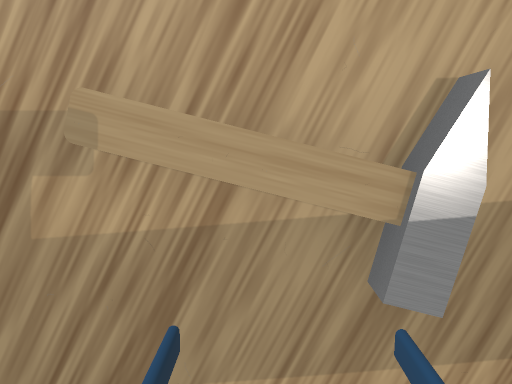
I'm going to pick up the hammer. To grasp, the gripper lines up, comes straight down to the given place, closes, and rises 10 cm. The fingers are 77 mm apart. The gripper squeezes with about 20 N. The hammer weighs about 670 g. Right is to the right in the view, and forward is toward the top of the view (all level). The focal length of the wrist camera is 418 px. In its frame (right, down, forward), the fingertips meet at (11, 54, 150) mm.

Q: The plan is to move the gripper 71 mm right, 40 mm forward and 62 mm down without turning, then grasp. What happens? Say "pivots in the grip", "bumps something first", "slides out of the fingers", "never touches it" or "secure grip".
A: bumps something first

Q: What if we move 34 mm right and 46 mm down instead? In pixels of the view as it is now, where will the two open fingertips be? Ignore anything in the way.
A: (271, 293) and (437, 295)

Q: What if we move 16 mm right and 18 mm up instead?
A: (218, 368) and (462, 372)

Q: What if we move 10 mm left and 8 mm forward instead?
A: (152, 319) and (368, 323)

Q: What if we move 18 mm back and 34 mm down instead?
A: (195, 341) and (368, 343)
